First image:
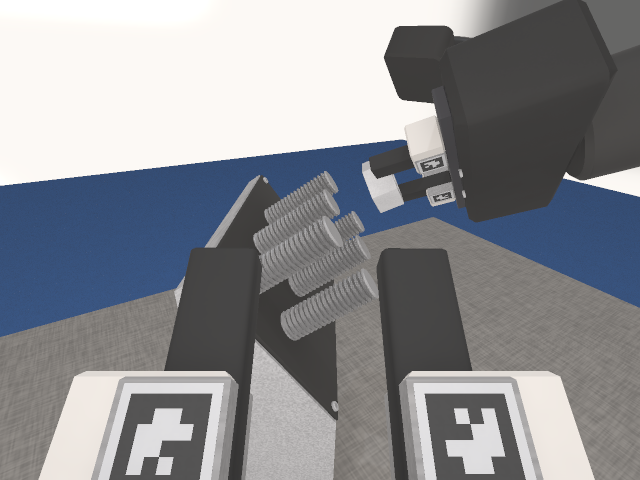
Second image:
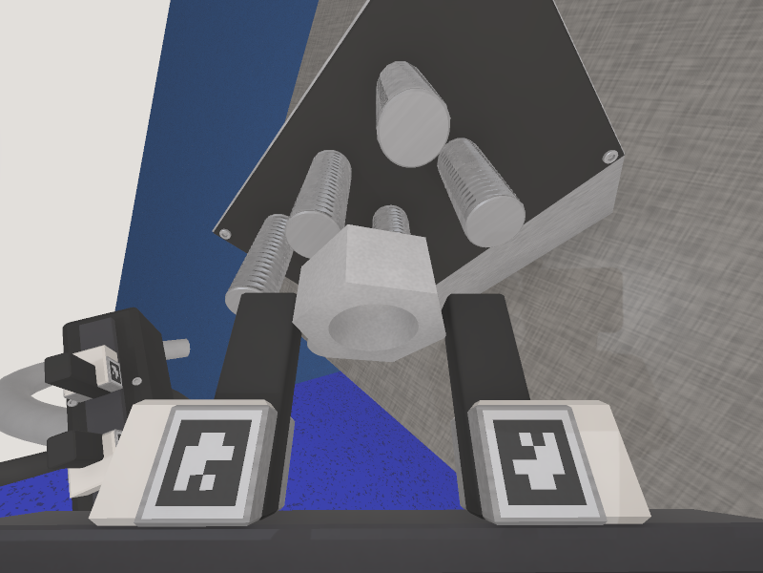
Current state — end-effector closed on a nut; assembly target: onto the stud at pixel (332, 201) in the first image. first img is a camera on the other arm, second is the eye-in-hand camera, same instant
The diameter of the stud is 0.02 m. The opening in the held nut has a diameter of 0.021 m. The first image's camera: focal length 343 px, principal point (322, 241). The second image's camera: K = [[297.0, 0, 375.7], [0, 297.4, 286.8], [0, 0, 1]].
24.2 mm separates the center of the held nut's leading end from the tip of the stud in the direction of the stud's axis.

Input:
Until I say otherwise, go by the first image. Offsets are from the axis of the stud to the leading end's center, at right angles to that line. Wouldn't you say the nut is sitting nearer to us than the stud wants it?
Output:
No
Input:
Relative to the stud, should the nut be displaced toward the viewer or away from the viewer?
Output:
Toward the viewer
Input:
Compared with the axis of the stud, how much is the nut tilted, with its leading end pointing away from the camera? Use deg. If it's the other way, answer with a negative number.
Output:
3
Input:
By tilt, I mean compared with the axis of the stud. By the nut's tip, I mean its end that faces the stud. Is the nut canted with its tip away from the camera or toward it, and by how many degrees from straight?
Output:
Tip away from the camera, 3°
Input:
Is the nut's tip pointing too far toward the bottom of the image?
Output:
No
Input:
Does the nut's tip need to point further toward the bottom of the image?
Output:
Yes
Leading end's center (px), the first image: (371, 188)
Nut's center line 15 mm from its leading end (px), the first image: (391, 179)
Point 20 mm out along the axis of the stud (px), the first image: (358, 185)
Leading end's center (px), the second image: (371, 275)
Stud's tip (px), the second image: (313, 237)
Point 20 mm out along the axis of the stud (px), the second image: (302, 275)
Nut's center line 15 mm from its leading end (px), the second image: (373, 322)
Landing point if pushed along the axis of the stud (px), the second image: (372, 228)
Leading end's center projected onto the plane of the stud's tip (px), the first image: (341, 206)
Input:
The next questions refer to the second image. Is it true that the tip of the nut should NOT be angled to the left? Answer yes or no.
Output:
yes
